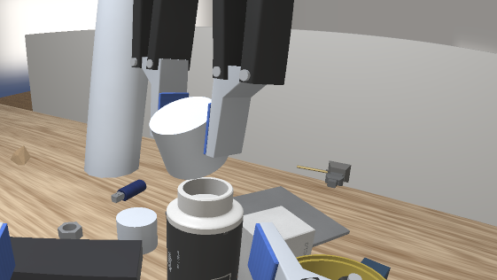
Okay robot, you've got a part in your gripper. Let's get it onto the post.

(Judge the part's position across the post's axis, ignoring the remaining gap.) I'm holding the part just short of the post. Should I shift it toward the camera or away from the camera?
I should shift it toward the camera.

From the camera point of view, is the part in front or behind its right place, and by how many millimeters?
Behind, 4.7 mm

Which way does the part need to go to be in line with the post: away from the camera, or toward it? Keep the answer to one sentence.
It needs to go toward the camera.

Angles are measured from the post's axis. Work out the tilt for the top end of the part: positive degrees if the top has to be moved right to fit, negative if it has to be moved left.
+15°

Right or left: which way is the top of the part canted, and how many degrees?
Left, 15 degrees

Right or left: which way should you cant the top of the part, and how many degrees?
Right, 15 degrees

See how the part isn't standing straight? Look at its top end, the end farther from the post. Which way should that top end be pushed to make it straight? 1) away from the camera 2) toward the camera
1

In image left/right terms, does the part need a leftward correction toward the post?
No

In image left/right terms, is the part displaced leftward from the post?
Yes

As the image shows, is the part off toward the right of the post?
No
